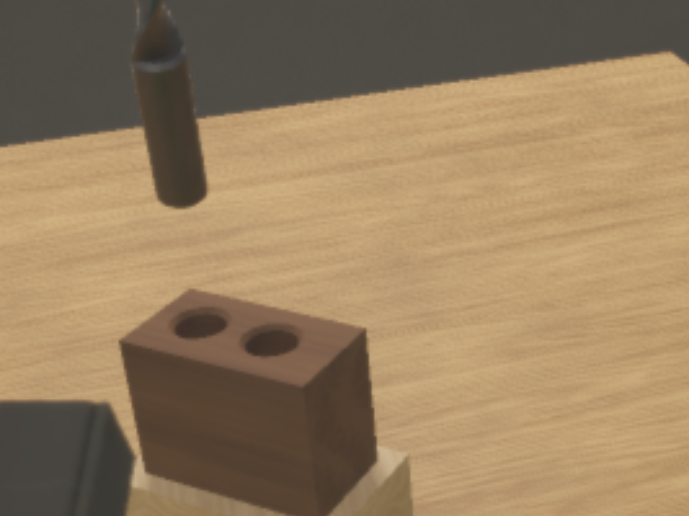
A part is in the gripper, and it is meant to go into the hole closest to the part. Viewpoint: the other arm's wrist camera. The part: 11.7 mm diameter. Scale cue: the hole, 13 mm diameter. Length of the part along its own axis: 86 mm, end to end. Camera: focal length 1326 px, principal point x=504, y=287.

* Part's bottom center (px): x=182, y=195
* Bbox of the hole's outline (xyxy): [173, 309, 226, 336]
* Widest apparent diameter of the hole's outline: 54 px
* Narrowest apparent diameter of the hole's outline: 25 px
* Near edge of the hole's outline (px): x=202, y=335
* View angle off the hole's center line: 61°
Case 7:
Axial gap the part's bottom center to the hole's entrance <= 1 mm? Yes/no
No
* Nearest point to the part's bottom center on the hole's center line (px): x=177, y=183
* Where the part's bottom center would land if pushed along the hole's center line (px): x=205, y=336
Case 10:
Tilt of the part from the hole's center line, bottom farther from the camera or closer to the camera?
Farther
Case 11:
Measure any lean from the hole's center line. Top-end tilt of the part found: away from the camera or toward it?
The top end is tilted 15° toward the camera.
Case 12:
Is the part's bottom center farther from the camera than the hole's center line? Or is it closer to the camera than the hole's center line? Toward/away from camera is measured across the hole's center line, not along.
Closer
